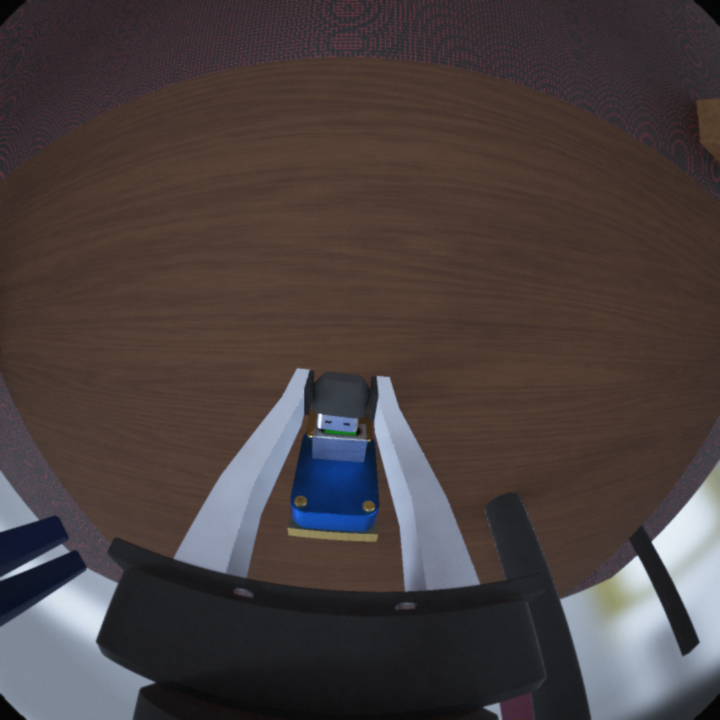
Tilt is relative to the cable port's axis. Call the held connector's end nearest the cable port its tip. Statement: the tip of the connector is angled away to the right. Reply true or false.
false
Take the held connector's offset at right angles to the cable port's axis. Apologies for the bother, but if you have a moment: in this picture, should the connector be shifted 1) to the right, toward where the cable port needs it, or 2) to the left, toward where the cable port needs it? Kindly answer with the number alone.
1
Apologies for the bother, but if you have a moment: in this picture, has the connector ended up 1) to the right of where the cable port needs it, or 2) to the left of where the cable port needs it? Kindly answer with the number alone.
2
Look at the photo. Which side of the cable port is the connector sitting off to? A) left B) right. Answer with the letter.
A
